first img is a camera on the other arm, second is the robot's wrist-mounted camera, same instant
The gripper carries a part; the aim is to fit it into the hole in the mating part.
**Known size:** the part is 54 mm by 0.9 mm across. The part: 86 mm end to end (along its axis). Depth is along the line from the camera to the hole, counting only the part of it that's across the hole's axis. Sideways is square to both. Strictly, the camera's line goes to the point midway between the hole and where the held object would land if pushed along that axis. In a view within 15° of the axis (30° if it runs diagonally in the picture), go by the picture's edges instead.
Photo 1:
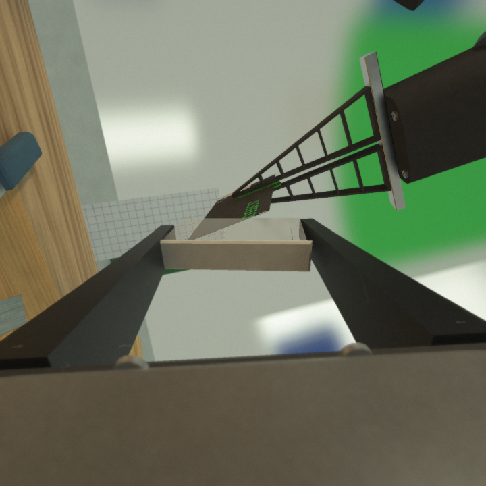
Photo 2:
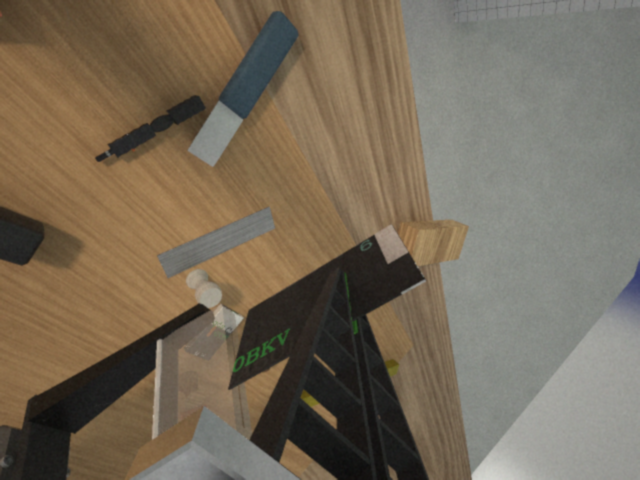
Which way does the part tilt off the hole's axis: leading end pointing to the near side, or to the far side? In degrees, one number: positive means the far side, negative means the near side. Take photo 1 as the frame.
6
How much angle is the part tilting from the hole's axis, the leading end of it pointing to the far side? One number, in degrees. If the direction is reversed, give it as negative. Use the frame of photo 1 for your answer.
6
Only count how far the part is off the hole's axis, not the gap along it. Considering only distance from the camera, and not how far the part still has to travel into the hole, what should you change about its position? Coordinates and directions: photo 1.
Move it closer to the camera
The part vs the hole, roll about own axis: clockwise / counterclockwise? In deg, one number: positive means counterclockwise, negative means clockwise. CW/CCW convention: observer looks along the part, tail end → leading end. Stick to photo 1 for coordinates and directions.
-22
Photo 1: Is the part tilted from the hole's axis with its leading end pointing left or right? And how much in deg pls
0 deg
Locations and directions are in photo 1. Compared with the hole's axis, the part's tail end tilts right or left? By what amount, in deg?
0 deg
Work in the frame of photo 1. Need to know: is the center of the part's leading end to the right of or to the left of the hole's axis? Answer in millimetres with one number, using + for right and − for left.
-8.2
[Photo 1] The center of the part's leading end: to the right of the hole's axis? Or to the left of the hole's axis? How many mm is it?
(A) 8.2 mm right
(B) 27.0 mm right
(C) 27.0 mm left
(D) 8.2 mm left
D
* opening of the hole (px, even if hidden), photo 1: (241, 227)
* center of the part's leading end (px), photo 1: (225, 226)
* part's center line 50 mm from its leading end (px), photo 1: (239, 199)
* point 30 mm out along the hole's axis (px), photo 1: (246, 212)
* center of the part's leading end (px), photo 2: (240, 344)
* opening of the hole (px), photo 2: (235, 365)
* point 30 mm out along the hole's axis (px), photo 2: (294, 332)
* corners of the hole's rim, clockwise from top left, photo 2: (228, 317), (230, 318), (244, 425), (242, 424)
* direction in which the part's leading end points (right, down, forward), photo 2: [-0.84, 0.52, 0.19]
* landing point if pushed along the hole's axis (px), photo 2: (234, 347)
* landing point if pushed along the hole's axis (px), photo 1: (224, 228)
